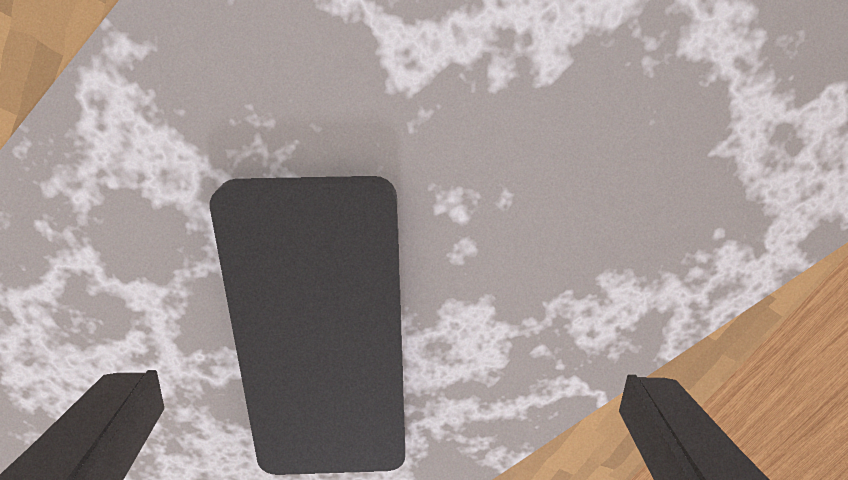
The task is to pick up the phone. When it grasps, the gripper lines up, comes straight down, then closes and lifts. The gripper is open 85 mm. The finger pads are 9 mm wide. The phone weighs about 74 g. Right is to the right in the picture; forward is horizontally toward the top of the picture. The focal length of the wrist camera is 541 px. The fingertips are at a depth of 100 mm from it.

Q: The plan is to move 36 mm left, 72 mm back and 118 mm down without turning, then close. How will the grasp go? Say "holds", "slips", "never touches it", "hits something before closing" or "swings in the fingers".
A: holds

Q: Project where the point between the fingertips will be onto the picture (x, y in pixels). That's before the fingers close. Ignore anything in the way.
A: (320, 342)

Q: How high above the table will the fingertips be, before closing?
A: 5 mm

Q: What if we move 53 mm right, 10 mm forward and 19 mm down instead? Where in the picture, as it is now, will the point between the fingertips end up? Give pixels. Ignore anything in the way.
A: (645, 287)

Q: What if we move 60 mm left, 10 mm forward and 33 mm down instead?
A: (133, 267)
